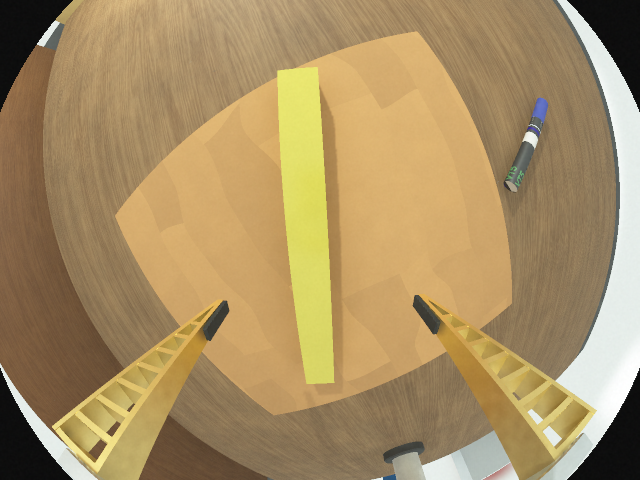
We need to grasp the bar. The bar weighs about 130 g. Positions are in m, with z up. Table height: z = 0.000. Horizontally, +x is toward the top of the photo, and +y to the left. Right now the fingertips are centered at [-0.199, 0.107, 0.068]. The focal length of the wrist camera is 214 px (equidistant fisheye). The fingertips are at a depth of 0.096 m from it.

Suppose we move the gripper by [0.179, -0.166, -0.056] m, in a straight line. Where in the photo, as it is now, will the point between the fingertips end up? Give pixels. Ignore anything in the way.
[496, 73]

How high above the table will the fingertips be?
0.013 m

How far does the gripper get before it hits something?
All the way

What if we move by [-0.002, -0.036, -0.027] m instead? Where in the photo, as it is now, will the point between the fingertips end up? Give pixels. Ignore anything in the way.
[380, 283]

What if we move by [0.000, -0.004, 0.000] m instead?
[329, 307]

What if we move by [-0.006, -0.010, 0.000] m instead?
[342, 317]

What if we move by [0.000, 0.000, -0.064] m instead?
[319, 260]
